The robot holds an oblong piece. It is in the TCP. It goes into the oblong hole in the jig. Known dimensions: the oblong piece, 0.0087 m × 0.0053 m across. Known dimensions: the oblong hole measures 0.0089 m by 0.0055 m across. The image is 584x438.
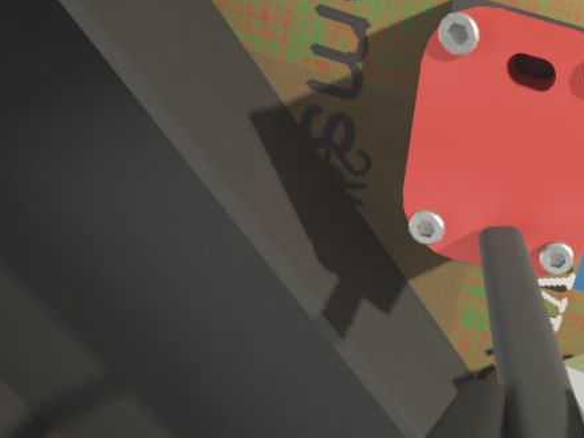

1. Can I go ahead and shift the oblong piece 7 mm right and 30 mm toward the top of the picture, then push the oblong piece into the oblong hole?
Not yet. Swing the oblong piece's rear end 9° left and 3° toward the top of the picture, pivoting on its tip. Turn it 12° clockwise, as seen from its rear end. Then make that move, and guide it straight in.
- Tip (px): [500, 238]
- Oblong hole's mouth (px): [530, 72]
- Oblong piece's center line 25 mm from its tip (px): [513, 293]
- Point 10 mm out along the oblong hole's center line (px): [528, 77]
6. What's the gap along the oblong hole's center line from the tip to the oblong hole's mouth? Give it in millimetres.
Can't tell exactly from nearly end-on: roughly 0 to 7 mm. A look from the side would settle it.
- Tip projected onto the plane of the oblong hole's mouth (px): [501, 237]
